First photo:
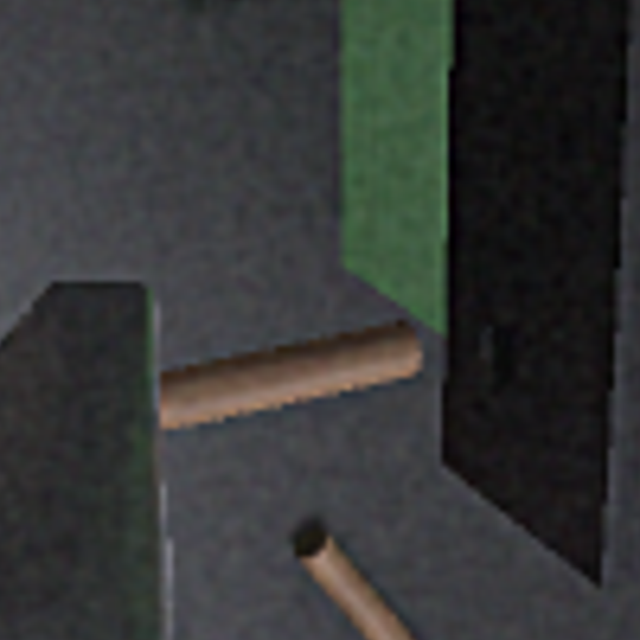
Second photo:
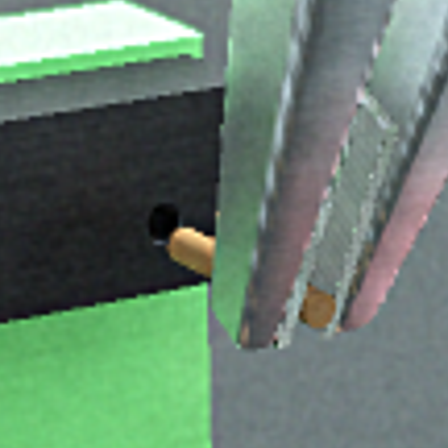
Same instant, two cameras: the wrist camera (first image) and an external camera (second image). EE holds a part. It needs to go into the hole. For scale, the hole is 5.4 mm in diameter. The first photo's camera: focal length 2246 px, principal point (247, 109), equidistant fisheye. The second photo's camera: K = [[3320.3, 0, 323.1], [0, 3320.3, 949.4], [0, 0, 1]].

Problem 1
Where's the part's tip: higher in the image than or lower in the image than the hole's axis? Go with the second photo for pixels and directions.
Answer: lower
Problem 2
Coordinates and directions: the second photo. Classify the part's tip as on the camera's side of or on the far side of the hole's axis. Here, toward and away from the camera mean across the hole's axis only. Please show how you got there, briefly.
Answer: The second photo: tip at (183, 245), hole at (164, 223)
The first photo: tip at (407, 347), hole at (499, 354)
Let g be the gap along the axis, d the offset away from the second photo's camera, and s the offset downward in the second photo
s ≈ 1.7 mm
In the second photo it looks 3.8 mm out along the axis: 0.55 g + 0.84 d = 3.8
In the first photo it looks 8.0 mm out along the axis: 0.88 g + 0.4 d + 0.26 s = 8.0
Solving: g = 9.3 mm, d = -1.6 mm
Final answer: camera's side
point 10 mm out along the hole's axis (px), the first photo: (403, 374)
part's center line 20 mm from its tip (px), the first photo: (202, 392)
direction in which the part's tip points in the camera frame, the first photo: [0.91, -0.15, 0.39]
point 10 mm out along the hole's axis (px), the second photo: (199, 240)
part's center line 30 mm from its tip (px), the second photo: (297, 299)
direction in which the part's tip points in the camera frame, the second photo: [-0.55, -0.40, 0.73]
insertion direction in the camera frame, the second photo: [-0.53, -0.41, 0.74]
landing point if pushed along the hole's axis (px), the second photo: (151, 229)
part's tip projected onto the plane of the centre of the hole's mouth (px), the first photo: (497, 330)
